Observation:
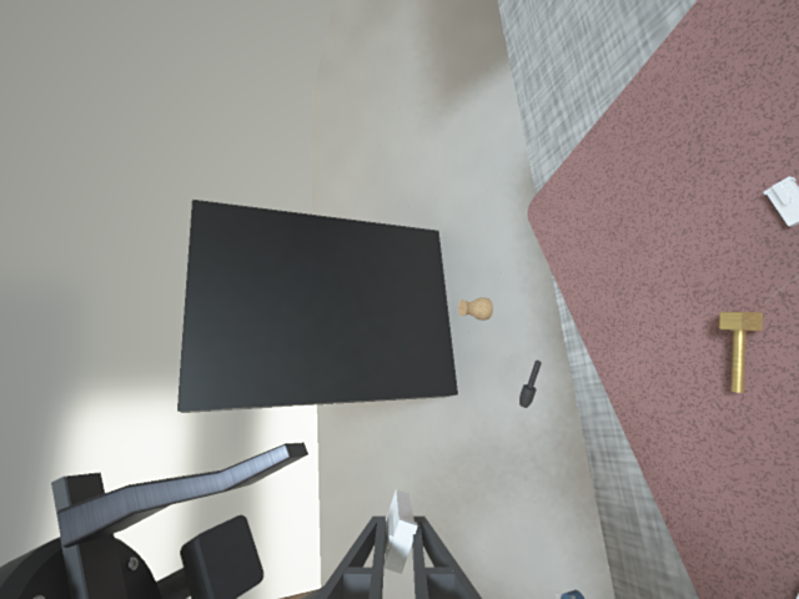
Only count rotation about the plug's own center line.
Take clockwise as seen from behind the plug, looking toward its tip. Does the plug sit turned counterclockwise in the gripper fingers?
No

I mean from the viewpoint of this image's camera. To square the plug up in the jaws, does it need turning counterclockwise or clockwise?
Counterclockwise

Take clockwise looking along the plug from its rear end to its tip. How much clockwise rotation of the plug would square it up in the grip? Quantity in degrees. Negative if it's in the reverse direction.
-19

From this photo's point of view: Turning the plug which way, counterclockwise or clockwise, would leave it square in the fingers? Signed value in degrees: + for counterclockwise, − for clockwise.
19
